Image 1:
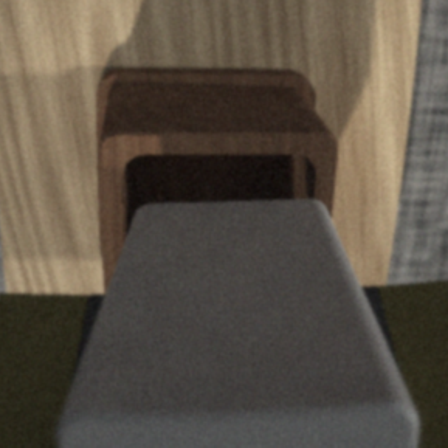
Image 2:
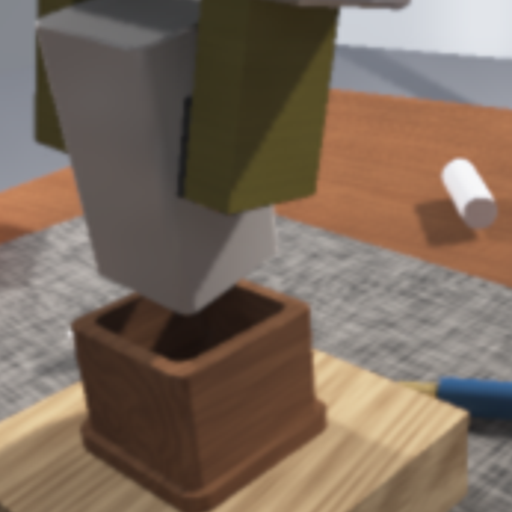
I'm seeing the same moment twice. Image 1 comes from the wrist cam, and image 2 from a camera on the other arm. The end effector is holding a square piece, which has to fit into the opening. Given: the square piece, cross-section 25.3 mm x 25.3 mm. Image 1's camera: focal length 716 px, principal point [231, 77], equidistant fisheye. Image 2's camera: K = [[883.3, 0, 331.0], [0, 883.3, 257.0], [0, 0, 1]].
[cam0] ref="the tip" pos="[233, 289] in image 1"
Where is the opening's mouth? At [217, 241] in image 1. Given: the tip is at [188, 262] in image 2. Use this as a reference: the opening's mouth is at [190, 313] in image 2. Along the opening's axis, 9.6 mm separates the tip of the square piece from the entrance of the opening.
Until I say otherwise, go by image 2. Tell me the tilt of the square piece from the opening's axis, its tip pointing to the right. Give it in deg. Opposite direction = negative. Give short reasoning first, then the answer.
Tip at [188, 262]
30 mm back along its center line: [162, 116]
If it were straight, that would be at [168, 106]
The difference has a component of 7.4 px to the left
At about 5.89 px/mm, that's 7.4 / 5.89 = 1.3 mm
Its back end leans asin(1.3 / 30) = 2° that way, so its tip points to the right
Answer: 2

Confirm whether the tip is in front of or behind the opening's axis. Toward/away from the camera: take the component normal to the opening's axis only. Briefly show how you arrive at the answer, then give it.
Image 2: tip at [188, 262], opening at [190, 313]
Image 1: tip at [233, 289], opening at [217, 241]
Let g be the gap along the axis, d the offset away from image 2's camera, and s the offset to the right in image 2
s ≈ 0.9 mm
In image 2 it looks 9.6 mm out along the axis: 0.89 g + 0.46 d = 9.6
In image 1 it looks 0.8 mm across the axis (right is positive): 0.66 d - 0.75 s = 0.8
Solving: g = 9.6 mm, d = 2.2 mm
Answer: behind

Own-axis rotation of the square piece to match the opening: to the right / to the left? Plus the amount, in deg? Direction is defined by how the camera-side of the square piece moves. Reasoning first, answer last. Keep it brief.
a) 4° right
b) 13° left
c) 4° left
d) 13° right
Across its tip, its midline runs from [140, 294] to [232, 232]
Matched to the opening, that would run from [138, 293] to [235, 233]
So it's rolled about 4° to the right
Answer: c

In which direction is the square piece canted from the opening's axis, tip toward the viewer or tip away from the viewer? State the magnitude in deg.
away, 9°
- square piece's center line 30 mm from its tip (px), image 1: [237, 414]
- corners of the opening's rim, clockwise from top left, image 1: [121, 154], [318, 153], [302, 315], [125, 320]
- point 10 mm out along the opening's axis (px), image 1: [224, 277]
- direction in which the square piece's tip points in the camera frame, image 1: [-0.01, -0.13, 0.99]
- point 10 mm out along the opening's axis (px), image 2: [184, 265]
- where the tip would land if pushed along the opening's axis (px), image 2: [194, 307]
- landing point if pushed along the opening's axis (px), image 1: [225, 254]

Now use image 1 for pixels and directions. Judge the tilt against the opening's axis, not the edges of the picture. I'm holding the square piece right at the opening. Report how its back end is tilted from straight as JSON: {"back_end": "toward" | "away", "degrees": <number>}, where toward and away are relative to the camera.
{"back_end": "toward", "degrees": 9}

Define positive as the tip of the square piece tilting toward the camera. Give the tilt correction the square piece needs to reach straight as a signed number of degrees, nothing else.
9
